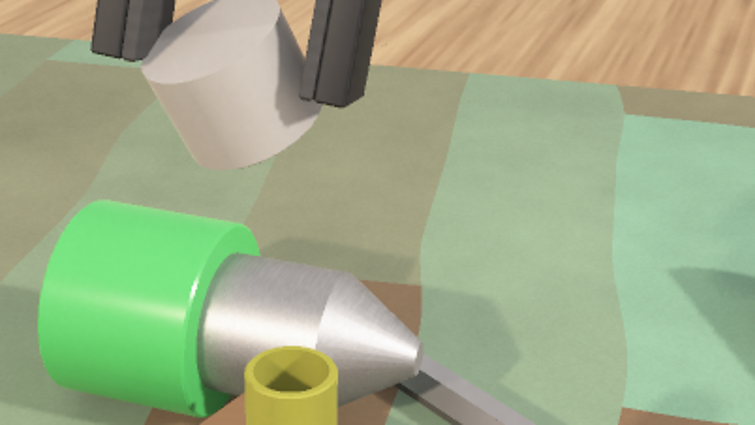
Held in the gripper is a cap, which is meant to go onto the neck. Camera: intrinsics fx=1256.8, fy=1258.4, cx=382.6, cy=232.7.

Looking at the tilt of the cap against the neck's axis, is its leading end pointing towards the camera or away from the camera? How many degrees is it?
10° away

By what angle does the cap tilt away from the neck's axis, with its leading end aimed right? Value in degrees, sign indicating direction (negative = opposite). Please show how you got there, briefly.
Leading end at [257, 124]
10 mm back along its center line: [218, 51]
If it were straight, that would be at [255, 38]
The difference has a component of 37.2 px left
At about 9.38 px/mm, that's 37.2 / 9.38 = 4.0 mm
Its rear end leans asin(4.0 / 10) = 24° that way, so its leading end points right
Final answer: +24

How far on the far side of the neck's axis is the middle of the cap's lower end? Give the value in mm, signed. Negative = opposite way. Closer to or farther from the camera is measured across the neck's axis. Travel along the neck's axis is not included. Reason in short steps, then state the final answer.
Leading end at [257, 124], neck at [291, 370]
Gap along the axis ≈ 24.7 mm
Pushed straight on, it lands at [260, 313]
Its miss has a component of 57.2 px away from the camera
Scale that way ≈ 4.67 px/mm
Offset = 57.2 / 4.67 = 12.2 mm
Final answer: +12.2

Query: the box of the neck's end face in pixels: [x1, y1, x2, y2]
[244, 344, 337, 397]

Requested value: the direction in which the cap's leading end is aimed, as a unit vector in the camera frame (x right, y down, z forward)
[0.36, 0.72, 0.60]

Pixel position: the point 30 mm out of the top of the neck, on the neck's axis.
[289, 122]

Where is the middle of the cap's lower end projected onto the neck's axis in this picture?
[290, 170]
